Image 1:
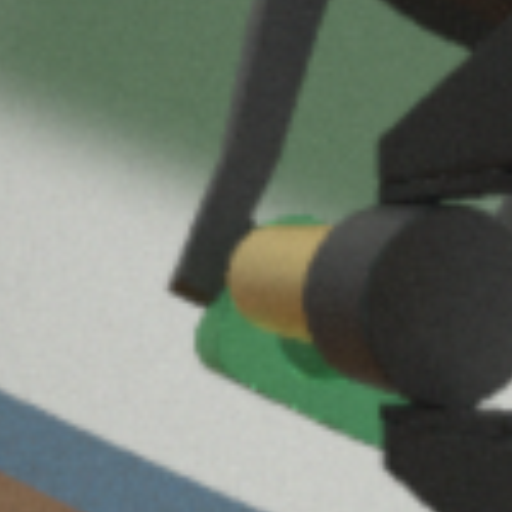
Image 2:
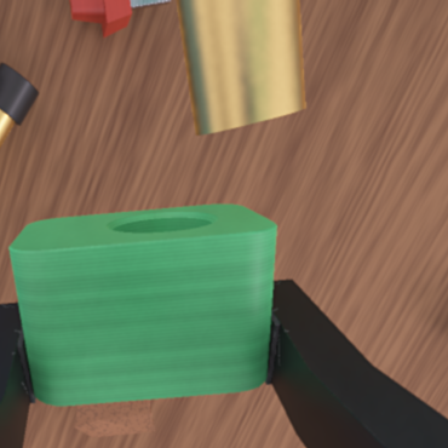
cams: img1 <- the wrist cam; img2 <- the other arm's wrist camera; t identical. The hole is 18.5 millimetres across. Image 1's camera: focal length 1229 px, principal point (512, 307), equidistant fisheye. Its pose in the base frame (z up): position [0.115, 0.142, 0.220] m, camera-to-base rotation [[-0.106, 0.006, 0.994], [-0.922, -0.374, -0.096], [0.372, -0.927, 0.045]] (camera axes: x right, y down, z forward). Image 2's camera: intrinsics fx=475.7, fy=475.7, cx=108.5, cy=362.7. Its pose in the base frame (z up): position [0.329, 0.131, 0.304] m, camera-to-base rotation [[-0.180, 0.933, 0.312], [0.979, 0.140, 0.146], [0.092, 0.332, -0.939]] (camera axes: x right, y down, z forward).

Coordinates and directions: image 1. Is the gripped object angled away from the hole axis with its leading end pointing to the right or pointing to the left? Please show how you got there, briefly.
Leading end at (280, 278)
50 mm back along its center line: (415, 300)
If it were straight, that would be at (366, 268)
The difference has a component of 49.8 px to the right
At about 7.78 px/mm, that's 49.8 / 7.78 = 6.4 mm
Its back end leans asin(6.4 / 50) = 7° that way, so its leading end points to the left
Answer: left

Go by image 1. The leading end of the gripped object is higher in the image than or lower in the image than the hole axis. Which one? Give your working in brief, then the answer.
Leading end at (280, 278), hole at (330, 328)
Gap along the axis ≈ 15.0 mm
Pushed straight in, it lands at (261, 280)
Its miss has a component of 48.3 px toward the top of the picture
Scale that way ≈ 5.77 px/mm
Offset = 48.3 / 5.77 = 8.4 mm
Answer: higher

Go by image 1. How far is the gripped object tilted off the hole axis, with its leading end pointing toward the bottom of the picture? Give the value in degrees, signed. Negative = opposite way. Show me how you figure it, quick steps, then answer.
Leading end at (280, 278)
50 mm back along its center line: (415, 300)
If it were straight, that would be at (366, 268)
The difference has a component of 32.2 px toward the bottom of the picture
At about 8.16 px/mm, that's 32.2 / 8.16 = 3.9 mm
Its back end leans asin(3.9 / 50) = 4° that way, so its leading end points toward the top of the picture
Answer: -4
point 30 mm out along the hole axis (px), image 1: (379, 331)
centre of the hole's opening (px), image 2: (161, 221)
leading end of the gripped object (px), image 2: (248, 122)
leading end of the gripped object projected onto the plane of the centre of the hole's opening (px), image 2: (245, 216)

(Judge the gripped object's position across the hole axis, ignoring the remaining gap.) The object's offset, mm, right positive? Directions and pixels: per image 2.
14.8 mm

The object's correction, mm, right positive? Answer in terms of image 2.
-14.8 mm
